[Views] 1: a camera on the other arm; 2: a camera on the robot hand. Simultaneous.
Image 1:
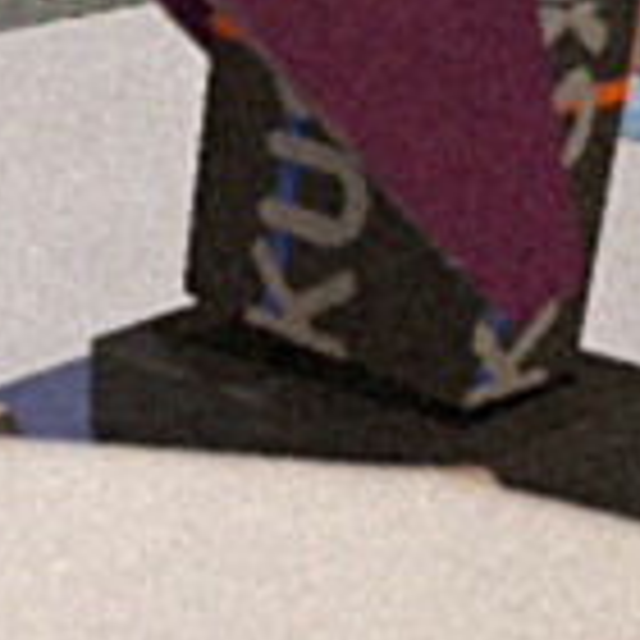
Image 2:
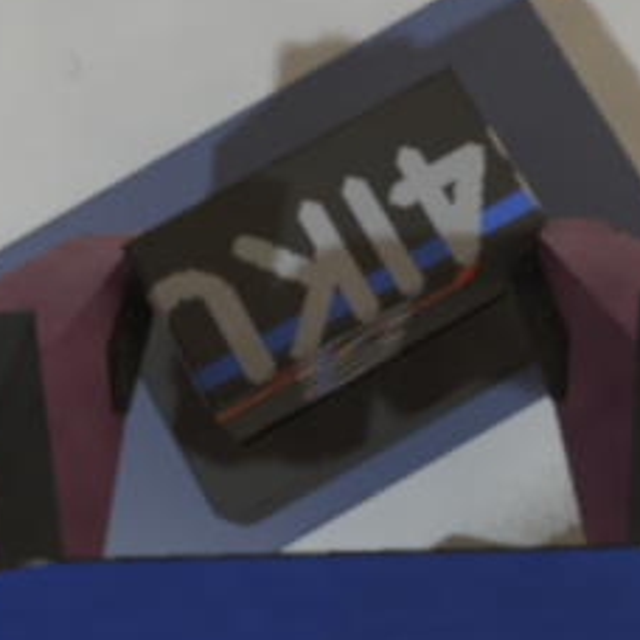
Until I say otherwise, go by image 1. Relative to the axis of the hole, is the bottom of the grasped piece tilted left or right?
Left

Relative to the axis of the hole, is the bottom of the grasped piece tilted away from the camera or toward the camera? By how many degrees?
0 degrees

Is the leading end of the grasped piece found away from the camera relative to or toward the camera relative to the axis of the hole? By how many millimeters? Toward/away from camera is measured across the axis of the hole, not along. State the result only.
0.1 mm away

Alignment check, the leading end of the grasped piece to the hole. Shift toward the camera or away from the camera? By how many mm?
0.1 mm toward

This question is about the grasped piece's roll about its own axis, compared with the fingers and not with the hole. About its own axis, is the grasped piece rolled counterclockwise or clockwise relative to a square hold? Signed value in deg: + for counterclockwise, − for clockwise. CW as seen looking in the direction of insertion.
28
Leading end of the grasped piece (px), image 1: x=372, y=335
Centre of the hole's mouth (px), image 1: x=374, y=357
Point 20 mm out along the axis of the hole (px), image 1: x=380, y=159
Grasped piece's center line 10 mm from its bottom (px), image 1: x=387, y=238
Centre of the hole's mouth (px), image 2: x=337, y=303
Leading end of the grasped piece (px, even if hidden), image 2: x=334, y=303
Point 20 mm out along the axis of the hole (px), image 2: x=329, y=288
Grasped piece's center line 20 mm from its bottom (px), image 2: x=334, y=268
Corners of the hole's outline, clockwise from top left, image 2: x=168, y=312, x=429, y=162, x=509, y=294, x=243, y=447
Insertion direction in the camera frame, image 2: [0.08, 0.15, 0.99]
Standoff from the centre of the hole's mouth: 2.2 mm
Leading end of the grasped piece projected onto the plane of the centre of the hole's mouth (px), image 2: x=335, y=305
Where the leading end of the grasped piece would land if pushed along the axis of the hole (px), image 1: x=372, y=356
